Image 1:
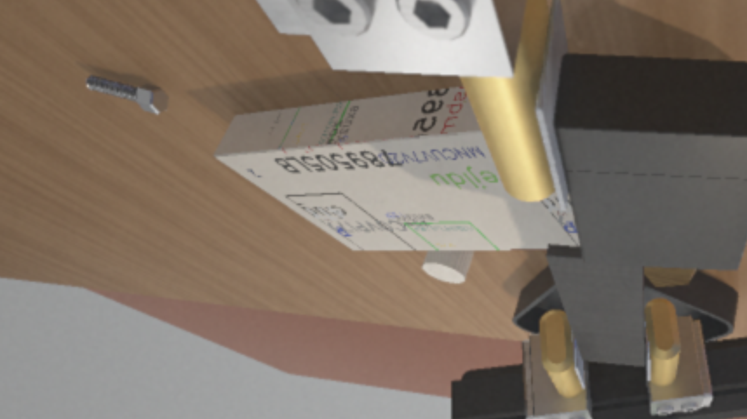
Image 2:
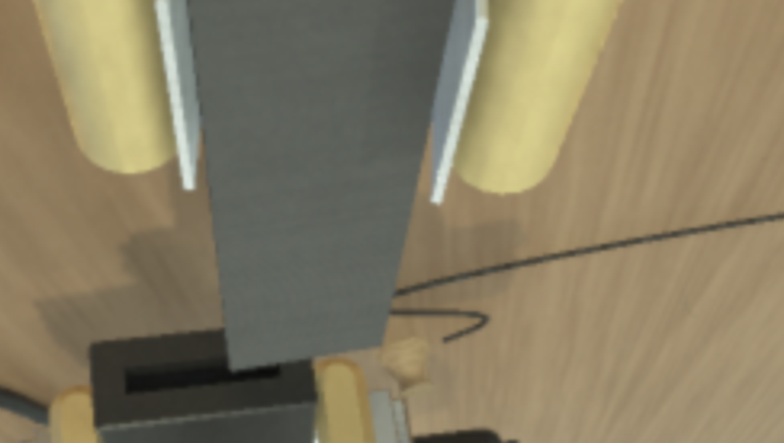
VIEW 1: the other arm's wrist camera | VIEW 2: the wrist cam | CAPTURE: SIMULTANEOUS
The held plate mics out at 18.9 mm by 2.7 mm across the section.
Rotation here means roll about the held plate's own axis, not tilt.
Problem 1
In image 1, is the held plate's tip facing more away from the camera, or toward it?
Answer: toward

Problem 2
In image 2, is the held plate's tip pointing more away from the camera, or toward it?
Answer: away

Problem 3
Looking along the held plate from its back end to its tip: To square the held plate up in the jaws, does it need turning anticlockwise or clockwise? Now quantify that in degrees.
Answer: clockwise, 13 degrees
